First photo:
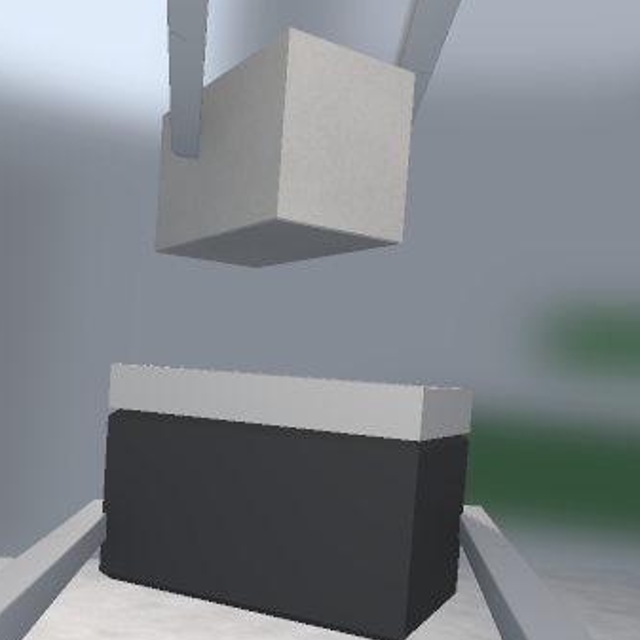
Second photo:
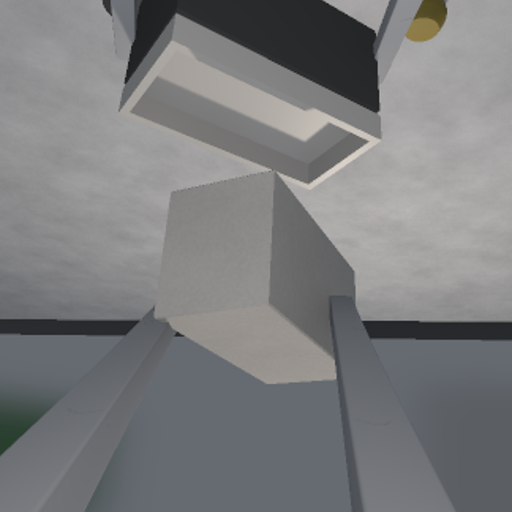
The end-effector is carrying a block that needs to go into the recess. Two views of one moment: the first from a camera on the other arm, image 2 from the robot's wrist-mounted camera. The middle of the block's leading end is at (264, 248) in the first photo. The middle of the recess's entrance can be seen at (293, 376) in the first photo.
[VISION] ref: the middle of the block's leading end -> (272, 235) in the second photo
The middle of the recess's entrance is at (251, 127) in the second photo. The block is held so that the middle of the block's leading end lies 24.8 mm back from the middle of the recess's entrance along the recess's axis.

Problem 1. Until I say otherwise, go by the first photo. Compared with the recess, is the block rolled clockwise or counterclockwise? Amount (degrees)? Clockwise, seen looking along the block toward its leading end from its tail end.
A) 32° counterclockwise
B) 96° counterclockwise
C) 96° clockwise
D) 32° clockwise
D

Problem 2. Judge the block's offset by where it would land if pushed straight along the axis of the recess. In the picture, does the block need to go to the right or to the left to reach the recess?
It needs to go to the right.

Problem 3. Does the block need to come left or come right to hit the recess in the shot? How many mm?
Right, 7 mm

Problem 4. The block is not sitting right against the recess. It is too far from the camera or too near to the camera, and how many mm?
Too far from the camera, by 11 mm.

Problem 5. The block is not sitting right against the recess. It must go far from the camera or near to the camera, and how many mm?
Near to the camera, by 11 mm.

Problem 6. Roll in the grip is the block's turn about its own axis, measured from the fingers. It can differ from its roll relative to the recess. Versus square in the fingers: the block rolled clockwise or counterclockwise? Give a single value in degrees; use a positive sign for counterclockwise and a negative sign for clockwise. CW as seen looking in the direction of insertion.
22
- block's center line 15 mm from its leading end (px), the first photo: (270, 172)
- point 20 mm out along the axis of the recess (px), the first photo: (301, 268)
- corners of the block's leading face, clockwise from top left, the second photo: (171, 191), (274, 168), (354, 270), (271, 282)
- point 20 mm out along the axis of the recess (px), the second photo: (247, 194)
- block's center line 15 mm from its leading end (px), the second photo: (270, 290)
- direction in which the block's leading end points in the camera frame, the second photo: [0.04, -0.88, 0.48]
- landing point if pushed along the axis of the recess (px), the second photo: (276, 153)
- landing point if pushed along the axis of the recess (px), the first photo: (256, 373)
